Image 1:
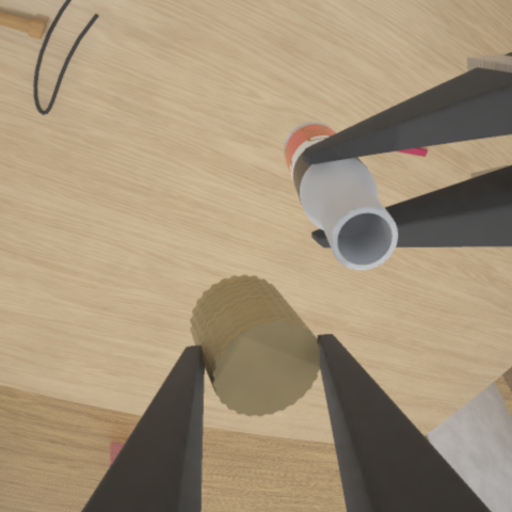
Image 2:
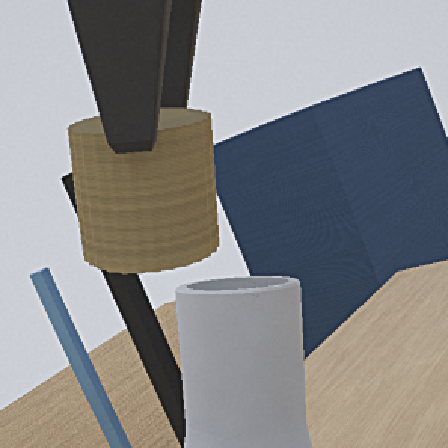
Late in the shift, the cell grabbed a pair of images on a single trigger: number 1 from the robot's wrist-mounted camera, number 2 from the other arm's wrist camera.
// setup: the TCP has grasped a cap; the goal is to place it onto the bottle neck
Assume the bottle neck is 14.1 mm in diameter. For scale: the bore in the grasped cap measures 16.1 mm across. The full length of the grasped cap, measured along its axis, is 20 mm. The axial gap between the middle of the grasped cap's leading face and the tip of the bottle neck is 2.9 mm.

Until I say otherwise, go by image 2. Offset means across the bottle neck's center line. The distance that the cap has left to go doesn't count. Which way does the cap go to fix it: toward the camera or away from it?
Toward the camera, 28.7 mm.

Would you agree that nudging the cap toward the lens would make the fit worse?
No

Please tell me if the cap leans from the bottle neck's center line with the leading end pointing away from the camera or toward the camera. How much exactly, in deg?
Away, 16°

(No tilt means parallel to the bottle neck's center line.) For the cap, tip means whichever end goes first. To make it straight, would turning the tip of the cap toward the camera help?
Yes

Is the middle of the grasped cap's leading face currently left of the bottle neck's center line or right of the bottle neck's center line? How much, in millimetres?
Left, 10.7 mm

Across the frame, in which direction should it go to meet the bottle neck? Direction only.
right

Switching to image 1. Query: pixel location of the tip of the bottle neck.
x=365, y=239

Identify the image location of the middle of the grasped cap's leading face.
x=238, y=319

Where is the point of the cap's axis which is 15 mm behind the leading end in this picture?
x=260, y=357

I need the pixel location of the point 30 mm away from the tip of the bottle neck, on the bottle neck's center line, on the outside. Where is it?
x=408, y=317

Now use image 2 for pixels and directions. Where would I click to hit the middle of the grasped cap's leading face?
x=151, y=248

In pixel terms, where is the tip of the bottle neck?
x=237, y=283

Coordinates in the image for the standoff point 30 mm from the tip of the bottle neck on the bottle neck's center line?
x=219, y=18

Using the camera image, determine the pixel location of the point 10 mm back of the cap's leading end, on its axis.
x=145, y=184

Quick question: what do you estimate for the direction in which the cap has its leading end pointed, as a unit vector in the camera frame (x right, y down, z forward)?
[0.06, 0.89, 0.45]

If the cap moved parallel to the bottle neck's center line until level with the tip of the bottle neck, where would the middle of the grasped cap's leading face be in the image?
x=152, y=267

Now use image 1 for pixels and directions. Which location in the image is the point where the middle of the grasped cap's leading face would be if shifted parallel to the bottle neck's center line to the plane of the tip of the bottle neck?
x=238, y=312

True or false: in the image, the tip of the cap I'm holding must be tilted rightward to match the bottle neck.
True

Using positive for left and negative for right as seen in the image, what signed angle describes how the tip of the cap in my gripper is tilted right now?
16°
